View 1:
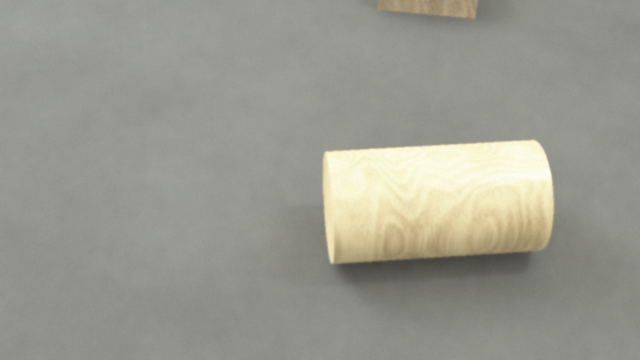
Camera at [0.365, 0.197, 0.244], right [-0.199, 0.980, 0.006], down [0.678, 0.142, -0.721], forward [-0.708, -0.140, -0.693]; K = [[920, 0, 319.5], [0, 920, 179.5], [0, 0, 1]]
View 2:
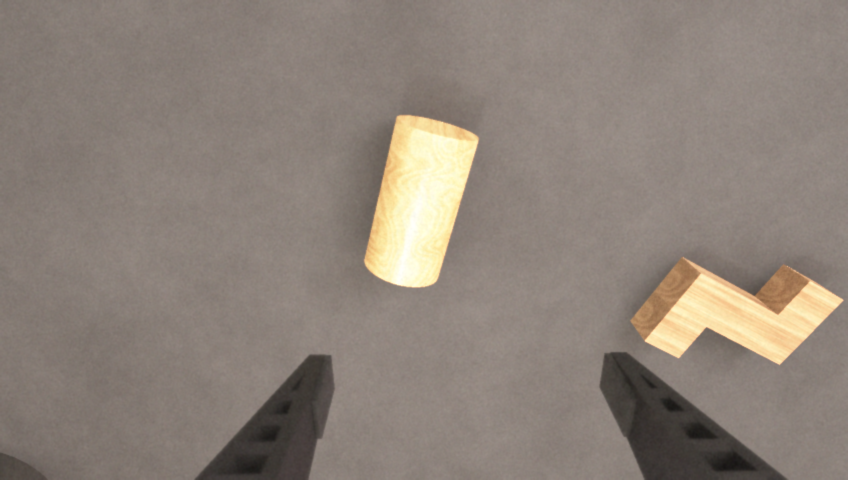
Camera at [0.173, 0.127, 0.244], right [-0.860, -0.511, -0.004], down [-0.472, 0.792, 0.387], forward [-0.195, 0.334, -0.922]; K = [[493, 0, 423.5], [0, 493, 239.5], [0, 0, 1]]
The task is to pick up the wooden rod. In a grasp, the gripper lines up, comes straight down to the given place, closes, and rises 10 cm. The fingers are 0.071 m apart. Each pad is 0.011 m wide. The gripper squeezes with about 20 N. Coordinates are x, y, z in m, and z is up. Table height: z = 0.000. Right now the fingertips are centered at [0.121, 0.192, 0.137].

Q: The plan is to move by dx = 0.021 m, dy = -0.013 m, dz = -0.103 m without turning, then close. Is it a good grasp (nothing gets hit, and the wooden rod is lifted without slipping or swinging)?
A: No.

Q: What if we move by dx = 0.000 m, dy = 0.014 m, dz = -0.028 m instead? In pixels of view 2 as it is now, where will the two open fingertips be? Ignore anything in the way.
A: [329, 346] and [546, 344]

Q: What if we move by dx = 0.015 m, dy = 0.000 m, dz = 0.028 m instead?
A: [247, 426] and [589, 423]
